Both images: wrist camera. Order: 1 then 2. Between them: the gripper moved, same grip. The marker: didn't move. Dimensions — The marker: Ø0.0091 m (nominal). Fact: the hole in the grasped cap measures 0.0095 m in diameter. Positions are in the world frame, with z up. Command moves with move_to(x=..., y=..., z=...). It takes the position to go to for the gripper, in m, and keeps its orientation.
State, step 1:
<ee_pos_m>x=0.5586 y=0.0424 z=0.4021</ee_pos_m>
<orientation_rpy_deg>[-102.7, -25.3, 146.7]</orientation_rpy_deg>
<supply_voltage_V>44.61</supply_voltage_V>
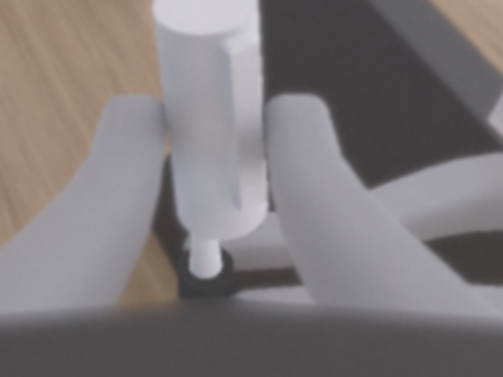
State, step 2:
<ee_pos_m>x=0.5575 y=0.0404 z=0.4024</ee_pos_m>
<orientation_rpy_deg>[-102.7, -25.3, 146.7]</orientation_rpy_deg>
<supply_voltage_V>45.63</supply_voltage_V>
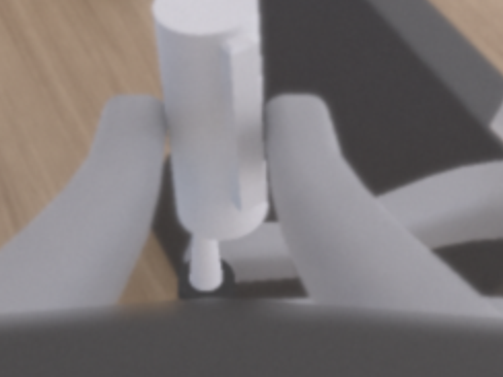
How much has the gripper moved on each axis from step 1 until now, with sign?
x=-0.0011 y=-0.0020 z=0.0003

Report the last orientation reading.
[-102.7, -25.3, 146.7]

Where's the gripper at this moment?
x=0.5575 y=0.0404 z=0.4024
